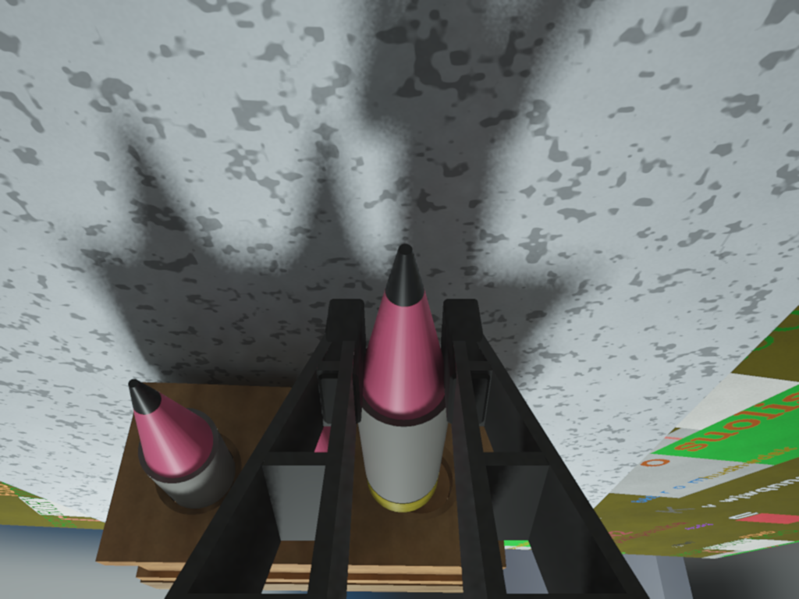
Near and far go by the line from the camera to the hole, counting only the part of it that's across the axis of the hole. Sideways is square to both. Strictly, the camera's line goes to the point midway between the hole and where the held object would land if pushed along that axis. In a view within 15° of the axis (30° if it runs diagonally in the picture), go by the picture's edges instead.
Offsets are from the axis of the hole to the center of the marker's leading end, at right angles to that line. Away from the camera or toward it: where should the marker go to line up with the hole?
Away from it
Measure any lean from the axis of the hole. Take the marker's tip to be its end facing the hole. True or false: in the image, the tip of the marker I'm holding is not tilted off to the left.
True
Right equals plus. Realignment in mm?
4.7 mm
